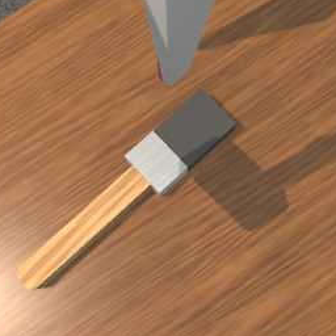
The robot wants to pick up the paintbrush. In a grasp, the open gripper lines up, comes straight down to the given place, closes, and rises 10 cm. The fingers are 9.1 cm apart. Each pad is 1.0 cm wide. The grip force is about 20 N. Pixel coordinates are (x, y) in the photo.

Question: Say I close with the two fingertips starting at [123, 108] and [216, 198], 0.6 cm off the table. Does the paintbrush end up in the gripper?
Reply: Yes
